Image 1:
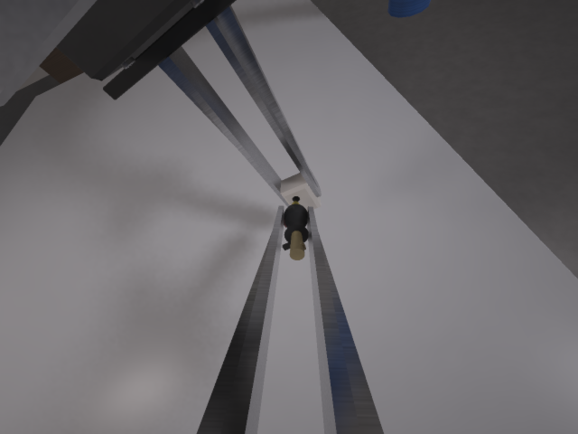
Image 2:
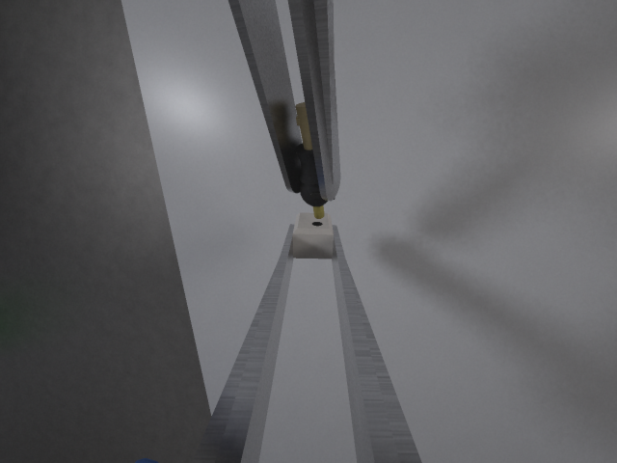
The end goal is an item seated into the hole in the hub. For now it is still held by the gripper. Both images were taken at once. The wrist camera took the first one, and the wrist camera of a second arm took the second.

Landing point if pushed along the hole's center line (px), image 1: (295, 200)
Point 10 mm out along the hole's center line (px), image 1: (296, 209)
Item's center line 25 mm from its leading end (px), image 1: (296, 224)
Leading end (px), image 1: (295, 204)
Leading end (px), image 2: (319, 215)
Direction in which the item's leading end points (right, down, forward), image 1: [-0.01, -0.50, 0.86]
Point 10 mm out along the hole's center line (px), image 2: (317, 205)
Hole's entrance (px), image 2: (317, 223)
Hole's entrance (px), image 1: (296, 199)
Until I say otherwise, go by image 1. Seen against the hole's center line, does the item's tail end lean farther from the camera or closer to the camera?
Closer
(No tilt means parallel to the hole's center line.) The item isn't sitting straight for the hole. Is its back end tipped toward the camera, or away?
Toward
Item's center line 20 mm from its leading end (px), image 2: (315, 181)
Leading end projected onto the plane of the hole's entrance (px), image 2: (319, 223)
